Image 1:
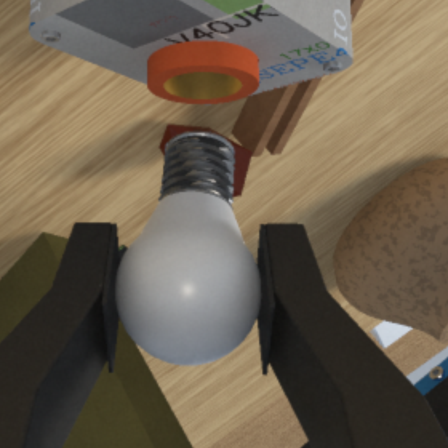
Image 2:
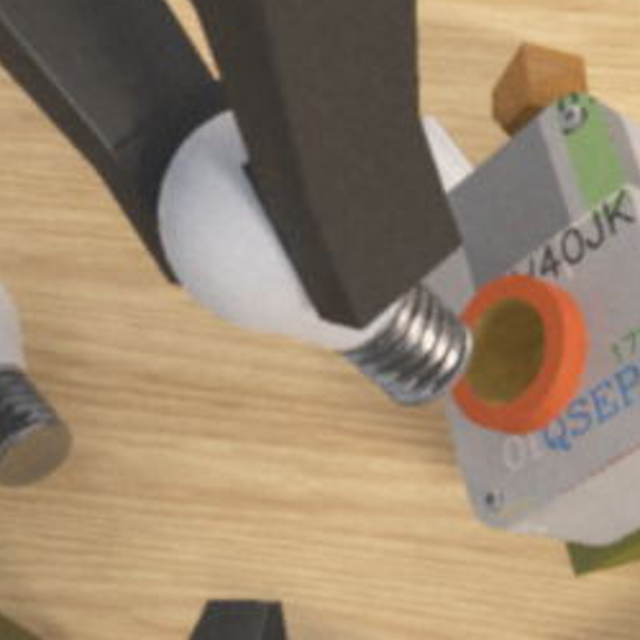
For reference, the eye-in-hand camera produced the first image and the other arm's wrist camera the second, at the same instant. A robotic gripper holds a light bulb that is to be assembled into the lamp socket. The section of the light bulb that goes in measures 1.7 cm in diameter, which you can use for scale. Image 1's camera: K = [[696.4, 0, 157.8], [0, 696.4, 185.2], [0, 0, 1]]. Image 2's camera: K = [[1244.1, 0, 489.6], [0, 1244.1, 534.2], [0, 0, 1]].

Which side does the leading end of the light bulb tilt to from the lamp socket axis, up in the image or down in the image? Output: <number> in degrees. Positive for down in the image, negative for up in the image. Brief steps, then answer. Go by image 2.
Leading end at (433, 365)
50 mm back along its center line: (199, 154)
If it were straight, that would be at (159, 283)
The difference has a component of 136.6 px up in the image
At about 7.8 px/mm, that's 136.6 / 7.8 = 17.5 mm
Its back end leans asin(17.5 / 50) = 20° that way, so its leading end points down in the image
Answer: 20
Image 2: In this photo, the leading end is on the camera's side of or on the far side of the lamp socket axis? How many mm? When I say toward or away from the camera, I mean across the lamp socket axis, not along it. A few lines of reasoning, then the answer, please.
Image 2: leading end at (433, 365), lamp socket at (503, 351)
Image 1: leading end at (200, 150), lamp socket at (202, 86)
Let g be the gap along the axis, d the offset away from image 2's camera, and s the offset downward in image 2
s ≈ 5.5 mm
In image 2 it looks 9.9 mm out along the axis: 0.7 g + 0.72 d - 0.01 s = 9.9
In image 1 it looks -0.6 mm across the axis (right is positive): -1.0 d - 0.06 s = -0.6
Solving: g = 13.9 mm, d = 0.3 mm
Answer: 0.3 mm to the far side
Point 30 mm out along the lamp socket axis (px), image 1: (202, 212)
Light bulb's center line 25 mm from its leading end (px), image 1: (192, 243)
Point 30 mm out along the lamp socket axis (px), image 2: (369, 307)
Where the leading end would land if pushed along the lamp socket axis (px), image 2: (492, 383)
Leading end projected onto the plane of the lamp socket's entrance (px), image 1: (200, 94)
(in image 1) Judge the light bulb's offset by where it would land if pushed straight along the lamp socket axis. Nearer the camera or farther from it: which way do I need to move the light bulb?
Nearer the camera.
